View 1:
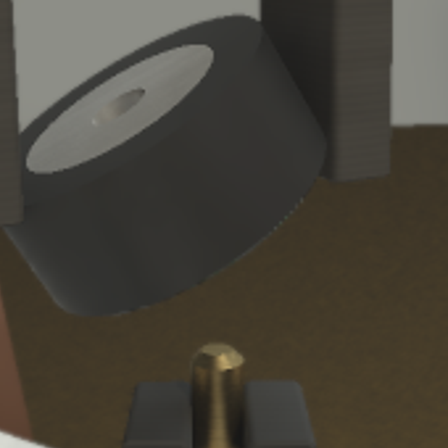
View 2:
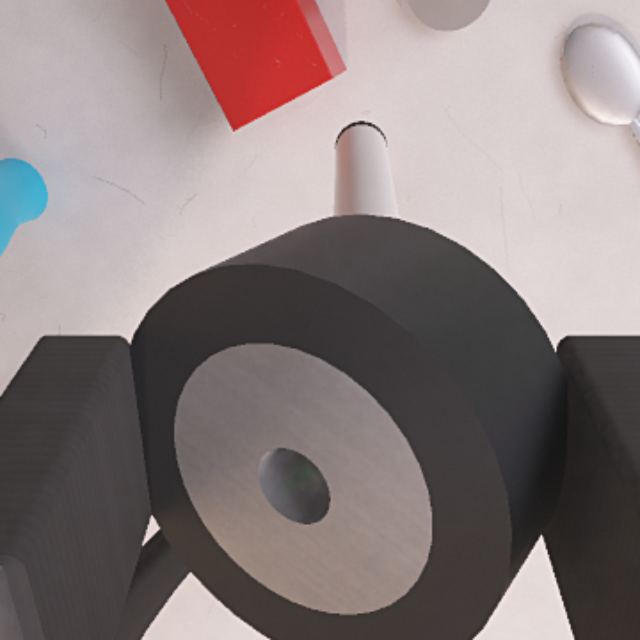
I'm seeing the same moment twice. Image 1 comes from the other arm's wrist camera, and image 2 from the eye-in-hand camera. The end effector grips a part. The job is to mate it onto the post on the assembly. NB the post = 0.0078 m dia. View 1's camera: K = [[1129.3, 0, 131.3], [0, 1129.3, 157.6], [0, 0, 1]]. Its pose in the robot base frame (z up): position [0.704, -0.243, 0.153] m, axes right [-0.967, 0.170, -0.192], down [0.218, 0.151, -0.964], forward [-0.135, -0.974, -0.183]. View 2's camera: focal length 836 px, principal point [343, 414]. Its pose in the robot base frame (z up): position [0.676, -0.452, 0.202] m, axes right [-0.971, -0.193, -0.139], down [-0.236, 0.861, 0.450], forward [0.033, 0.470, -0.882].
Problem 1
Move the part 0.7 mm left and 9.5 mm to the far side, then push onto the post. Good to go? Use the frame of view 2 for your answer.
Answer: No. Tilt the part's tail end 30 degrees right and 6 degrees to the far side, pivoting on its leading end. Then make that move, and guide it straight on.
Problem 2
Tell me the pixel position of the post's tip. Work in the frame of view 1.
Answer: [216, 349]
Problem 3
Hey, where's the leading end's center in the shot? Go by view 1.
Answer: [187, 214]
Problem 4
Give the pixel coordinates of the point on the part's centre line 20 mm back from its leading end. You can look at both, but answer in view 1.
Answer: [118, 107]
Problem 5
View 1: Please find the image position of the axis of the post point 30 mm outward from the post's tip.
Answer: [213, 149]
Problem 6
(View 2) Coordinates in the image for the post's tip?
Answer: [378, 397]
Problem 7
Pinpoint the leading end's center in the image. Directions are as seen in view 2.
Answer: [384, 407]
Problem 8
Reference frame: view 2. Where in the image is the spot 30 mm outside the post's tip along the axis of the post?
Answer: [387, 530]
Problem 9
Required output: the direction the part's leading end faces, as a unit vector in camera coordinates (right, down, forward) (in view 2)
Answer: [0.50, -0.42, 0.76]
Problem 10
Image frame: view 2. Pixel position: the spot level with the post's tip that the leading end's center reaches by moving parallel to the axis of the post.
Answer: [378, 339]
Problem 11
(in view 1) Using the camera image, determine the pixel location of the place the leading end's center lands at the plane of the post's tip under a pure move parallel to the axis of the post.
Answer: [189, 328]
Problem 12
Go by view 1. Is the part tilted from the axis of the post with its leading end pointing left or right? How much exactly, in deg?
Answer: Right, 29 degrees
